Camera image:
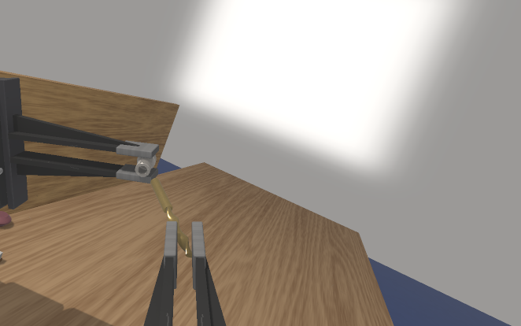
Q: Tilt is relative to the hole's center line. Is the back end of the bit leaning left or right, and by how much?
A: Right, 25°
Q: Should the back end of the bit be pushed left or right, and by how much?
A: Left, 25°
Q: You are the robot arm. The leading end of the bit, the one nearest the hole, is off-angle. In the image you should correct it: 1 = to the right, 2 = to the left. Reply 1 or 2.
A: 1
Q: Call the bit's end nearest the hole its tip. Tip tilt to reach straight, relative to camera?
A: 5° away from the camera.
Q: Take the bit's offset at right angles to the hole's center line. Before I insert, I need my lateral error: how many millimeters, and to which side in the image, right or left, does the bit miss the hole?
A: 9.5 mm, right
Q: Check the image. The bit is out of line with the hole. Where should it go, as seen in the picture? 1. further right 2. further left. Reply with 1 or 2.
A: 2
